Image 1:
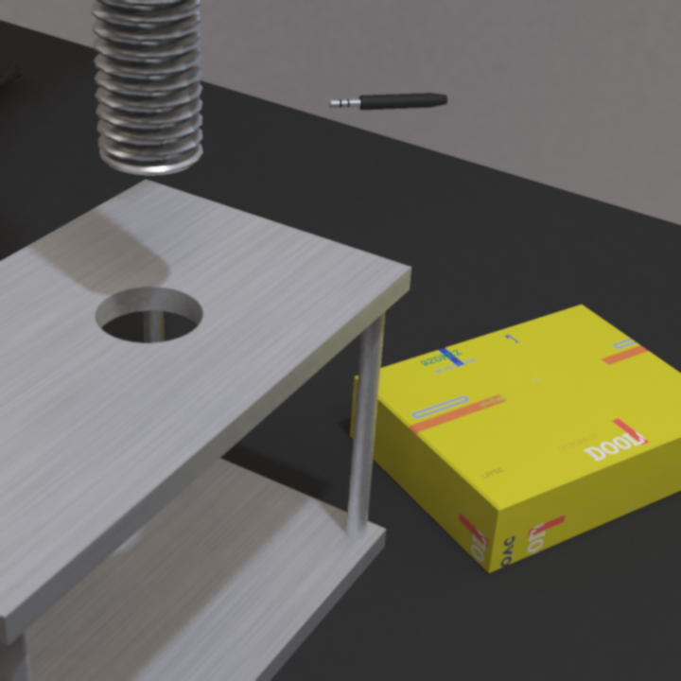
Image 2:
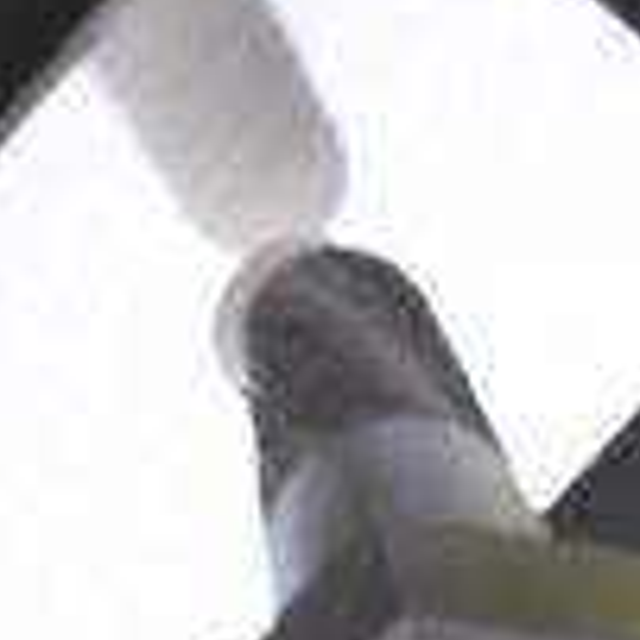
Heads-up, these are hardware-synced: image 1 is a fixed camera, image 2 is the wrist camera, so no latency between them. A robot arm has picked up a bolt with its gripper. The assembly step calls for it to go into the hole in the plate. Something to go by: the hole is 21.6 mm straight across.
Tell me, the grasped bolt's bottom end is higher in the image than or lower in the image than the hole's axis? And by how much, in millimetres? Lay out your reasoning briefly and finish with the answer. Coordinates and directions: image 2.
Leading end at (340, 340), hole at (306, 330)
Gap along the axis ≈ 31.9 mm
Pushed straight in, it lands at (320, 274)
Its miss has a component of 56.4 px toward the top of the picture
Scale that way ≈ 8.75 px/mm
Offset = 56.4 / 8.75 = 6.4 mm
So: Higher, 6.4 mm
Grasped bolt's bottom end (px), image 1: (150, 154)
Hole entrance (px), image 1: (149, 314)
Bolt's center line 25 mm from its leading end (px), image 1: (147, 28)
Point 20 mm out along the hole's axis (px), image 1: (146, 225)
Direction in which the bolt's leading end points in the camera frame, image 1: [-0.06, 0.84, 0.54]
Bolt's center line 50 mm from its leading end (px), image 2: (385, 491)
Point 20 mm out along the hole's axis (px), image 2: (316, 374)
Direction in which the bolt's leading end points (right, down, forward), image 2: [0.00, -0.13, 0.99]
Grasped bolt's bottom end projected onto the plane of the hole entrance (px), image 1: (155, 297)
